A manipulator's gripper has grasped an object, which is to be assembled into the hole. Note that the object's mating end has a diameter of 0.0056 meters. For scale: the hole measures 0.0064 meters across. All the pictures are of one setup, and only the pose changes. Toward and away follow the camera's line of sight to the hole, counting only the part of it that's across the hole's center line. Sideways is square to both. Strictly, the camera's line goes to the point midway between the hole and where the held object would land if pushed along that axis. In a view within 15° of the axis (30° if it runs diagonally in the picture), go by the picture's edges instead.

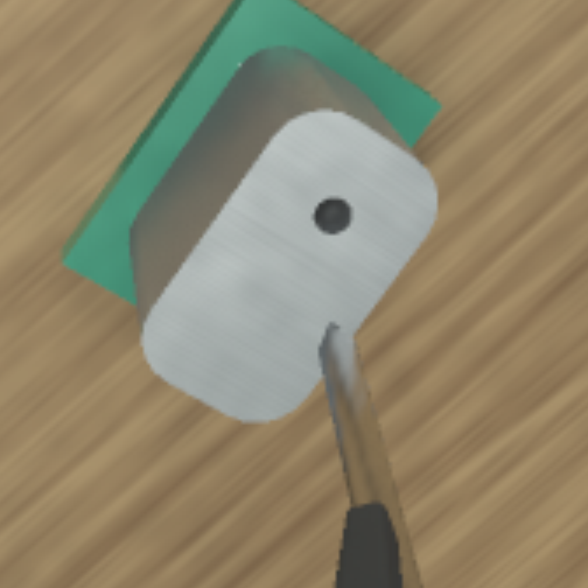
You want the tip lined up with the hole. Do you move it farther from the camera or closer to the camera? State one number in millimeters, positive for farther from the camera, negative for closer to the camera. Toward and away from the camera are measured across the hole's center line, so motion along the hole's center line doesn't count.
-3.3
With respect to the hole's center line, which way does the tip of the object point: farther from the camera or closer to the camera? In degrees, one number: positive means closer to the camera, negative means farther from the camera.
2
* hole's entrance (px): (333, 215)

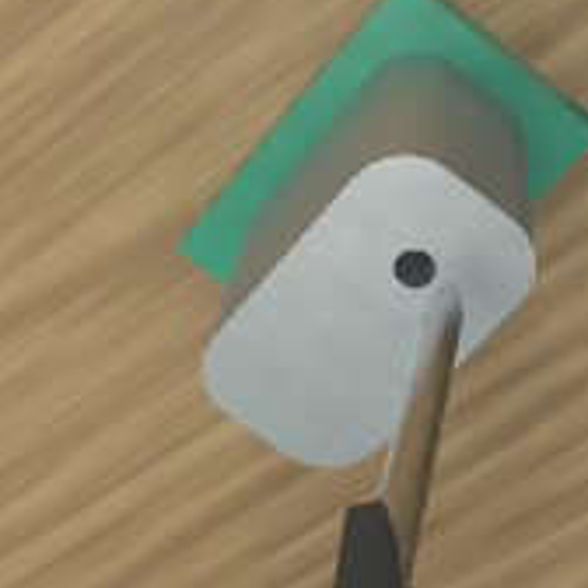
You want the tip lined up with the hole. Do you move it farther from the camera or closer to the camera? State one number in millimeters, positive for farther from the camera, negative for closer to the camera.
1.5
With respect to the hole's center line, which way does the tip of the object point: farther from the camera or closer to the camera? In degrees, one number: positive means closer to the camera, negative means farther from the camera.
5
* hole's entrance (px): (414, 268)

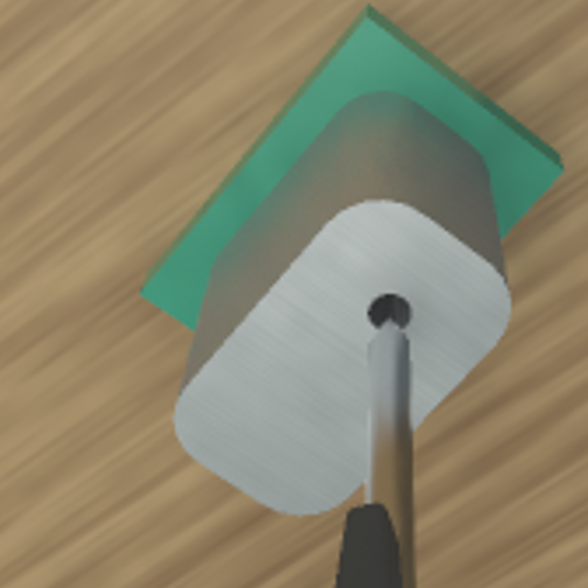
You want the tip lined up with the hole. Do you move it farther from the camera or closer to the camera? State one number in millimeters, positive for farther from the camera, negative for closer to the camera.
0.0
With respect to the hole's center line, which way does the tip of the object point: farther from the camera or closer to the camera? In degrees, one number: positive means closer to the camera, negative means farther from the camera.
0
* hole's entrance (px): (389, 313)

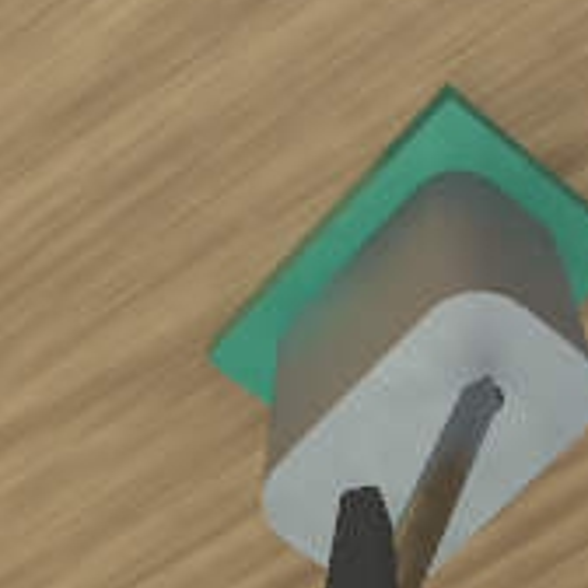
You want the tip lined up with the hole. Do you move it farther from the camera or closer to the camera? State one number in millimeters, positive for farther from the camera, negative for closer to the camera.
4.6
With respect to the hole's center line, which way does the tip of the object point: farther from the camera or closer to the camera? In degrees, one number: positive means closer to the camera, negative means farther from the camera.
-9
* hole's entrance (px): (482, 399)

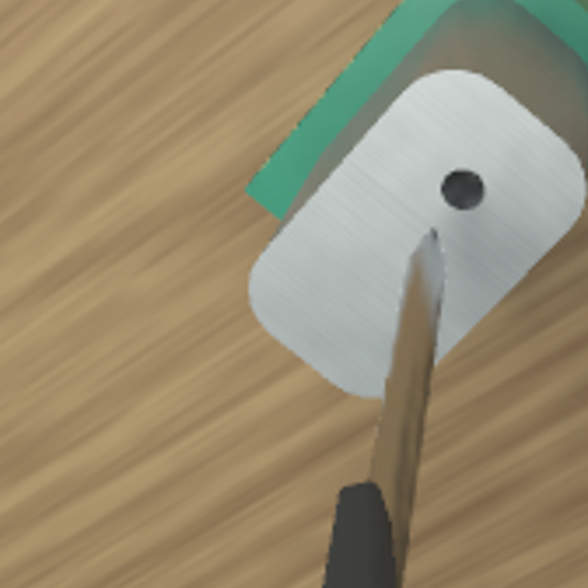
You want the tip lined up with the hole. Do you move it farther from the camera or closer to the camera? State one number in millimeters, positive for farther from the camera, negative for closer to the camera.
-3.0
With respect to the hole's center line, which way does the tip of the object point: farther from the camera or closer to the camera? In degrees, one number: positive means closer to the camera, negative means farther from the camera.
13
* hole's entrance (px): (463, 189)

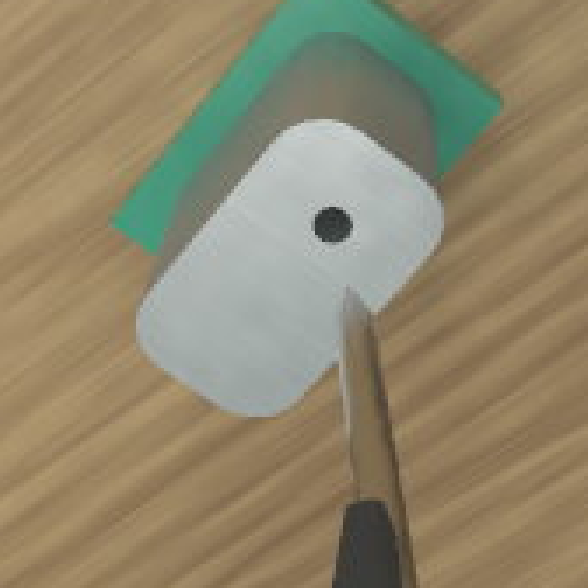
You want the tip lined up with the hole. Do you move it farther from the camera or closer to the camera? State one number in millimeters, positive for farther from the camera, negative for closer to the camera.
1.3
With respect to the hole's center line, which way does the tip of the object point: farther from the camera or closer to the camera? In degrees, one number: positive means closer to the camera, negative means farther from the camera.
4
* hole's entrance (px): (332, 225)

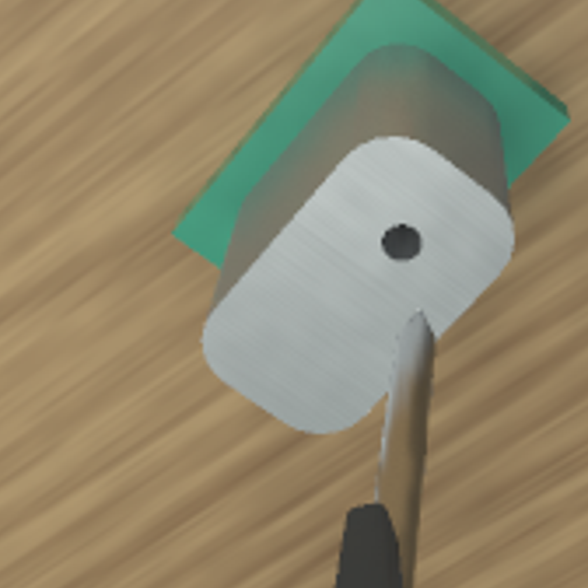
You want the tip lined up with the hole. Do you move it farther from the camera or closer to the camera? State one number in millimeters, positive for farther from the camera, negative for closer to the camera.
-1.0
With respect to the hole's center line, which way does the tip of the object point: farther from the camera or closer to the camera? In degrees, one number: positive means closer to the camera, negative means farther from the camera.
1
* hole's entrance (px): (402, 243)

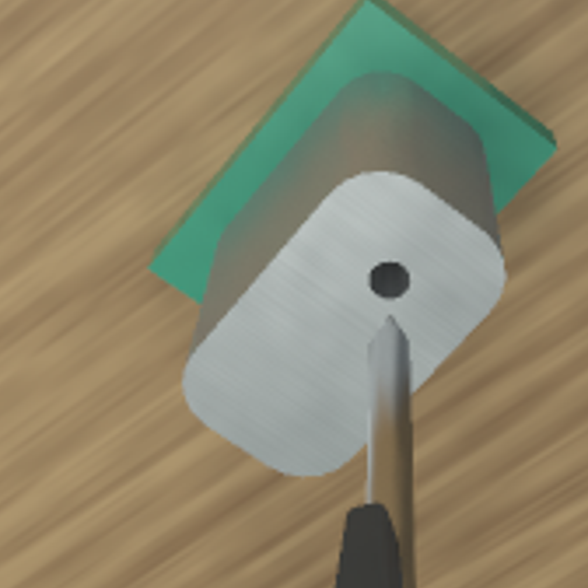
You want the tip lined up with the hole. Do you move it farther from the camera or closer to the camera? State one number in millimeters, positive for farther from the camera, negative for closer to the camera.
-0.2
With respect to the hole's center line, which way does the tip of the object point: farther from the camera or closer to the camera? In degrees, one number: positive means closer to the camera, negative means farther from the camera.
0
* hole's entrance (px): (389, 280)
